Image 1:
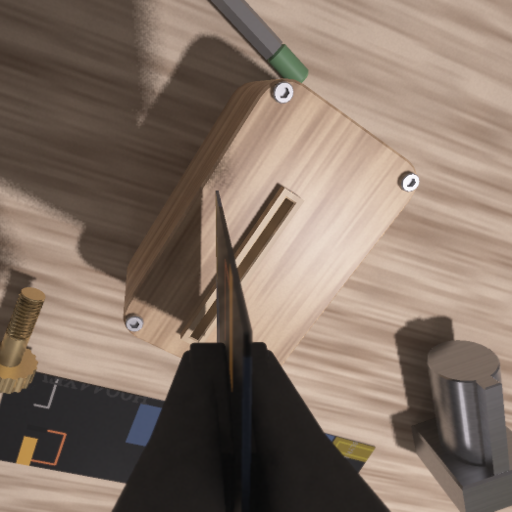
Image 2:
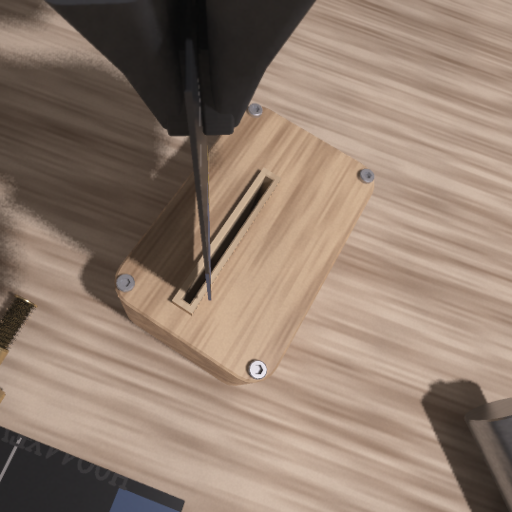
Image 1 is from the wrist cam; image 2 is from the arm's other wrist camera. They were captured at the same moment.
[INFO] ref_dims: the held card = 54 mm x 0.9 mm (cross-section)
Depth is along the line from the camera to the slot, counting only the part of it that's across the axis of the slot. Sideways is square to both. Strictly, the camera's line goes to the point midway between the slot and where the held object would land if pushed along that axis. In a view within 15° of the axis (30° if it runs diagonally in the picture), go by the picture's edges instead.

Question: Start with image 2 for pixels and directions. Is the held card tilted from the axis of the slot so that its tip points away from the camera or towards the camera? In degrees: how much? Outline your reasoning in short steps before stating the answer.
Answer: Tip at (208, 222)
50 mm back along its center line: (201, 120)
If it were straight, that would be at (230, 132)
The difference has a component of 4.2 px away from the camera
At about 3.77 px/mm, that's 4.2 / 3.77 = 1.1 mm
Its tail end leans asin(1.1 / 50) = 1° that way, so its tip points towards the camera
Answer: 1° towards
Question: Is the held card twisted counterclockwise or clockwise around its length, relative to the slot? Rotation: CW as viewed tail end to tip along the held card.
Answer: Counterclockwise
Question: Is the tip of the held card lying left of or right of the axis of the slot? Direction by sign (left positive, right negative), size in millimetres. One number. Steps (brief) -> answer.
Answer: Tip at (208, 222), slot at (230, 235)
Gap along the axis ≈ 5.7 mm
Pushed straight in, it lands at (206, 229)
Its miss has a component of 24.4 px left
Scale that way ≈ 2.87 px/mm
Offset = 24.4 / 2.87 = 8.5 mm
Answer: 8.5
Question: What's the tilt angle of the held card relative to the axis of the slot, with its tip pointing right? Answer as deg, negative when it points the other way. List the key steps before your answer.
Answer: Tip at (208, 222)
50 mm back along its center line: (201, 120)
If it were straight, that would be at (230, 132)
The difference has a component of 32.1 px left
At about 4.53 px/mm, that's 32.1 / 4.53 = 7.1 mm
Its tail end leans asin(7.1 / 50) = 8° that way, so its tip points right
Answer: 8
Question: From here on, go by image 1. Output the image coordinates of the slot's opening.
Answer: (240, 273)
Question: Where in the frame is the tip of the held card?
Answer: (217, 276)
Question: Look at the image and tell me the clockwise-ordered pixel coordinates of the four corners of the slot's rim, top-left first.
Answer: (286, 198), (294, 203), (198, 341), (190, 337)
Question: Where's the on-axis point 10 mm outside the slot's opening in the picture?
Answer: (247, 286)
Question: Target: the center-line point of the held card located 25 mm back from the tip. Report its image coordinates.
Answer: (221, 312)
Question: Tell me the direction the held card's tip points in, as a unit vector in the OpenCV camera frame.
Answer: [0.03, -0.28, 0.96]
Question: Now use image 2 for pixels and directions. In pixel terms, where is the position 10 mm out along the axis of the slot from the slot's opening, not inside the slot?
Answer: (235, 223)
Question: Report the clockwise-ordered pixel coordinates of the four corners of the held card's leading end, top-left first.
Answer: (205, 159), (208, 159), (211, 296), (208, 296)
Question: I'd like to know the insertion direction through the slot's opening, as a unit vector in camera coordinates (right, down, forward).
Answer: [-0.11, 0.33, 0.94]
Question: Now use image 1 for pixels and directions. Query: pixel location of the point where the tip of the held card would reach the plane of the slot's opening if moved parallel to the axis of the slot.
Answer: (214, 269)
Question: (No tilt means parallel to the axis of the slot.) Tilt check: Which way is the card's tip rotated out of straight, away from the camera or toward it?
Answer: The tip is rotated 6° away from the camera.
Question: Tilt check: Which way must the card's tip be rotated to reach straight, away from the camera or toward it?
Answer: The tip must be rotated 6° toward the camera.
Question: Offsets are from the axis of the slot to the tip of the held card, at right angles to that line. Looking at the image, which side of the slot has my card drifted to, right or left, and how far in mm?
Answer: Left, 6.9 mm
